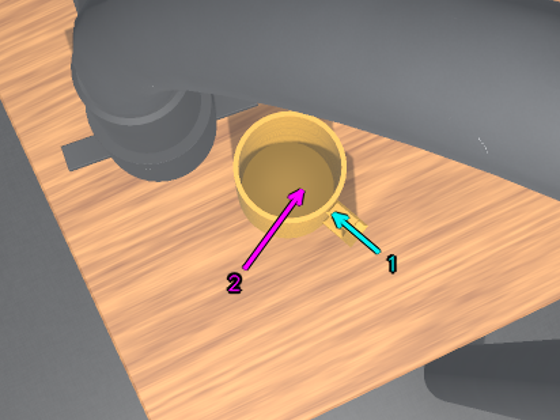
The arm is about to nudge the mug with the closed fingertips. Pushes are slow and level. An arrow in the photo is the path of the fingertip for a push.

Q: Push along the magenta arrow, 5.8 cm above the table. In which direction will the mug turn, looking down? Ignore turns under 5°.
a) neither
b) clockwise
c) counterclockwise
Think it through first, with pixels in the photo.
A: The push goes from [245, 267] to [301, 191].
In the photo, it goes mostly up.
The center of mass is at [295, 185]. Projected to the push's height, it's at [295, 180].
The push's line passes right of the center of mass.
Pushing up, right of the center of mass, turns it counterclockwise.
Answer: c
